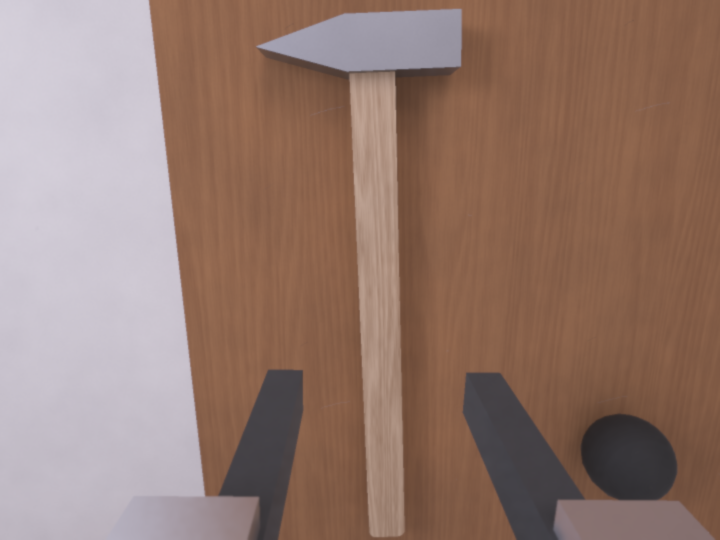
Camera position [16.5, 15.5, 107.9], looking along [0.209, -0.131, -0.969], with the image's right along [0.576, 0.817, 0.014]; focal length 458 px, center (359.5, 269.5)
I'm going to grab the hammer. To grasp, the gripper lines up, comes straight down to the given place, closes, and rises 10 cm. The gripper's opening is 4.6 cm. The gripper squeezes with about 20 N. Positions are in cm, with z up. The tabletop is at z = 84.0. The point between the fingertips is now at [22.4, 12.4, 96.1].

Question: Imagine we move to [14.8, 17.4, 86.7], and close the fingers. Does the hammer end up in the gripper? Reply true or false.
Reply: false

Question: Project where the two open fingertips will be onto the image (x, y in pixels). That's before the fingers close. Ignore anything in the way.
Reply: [313, 94] and [418, 97]

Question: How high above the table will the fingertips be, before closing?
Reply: 2.7 cm
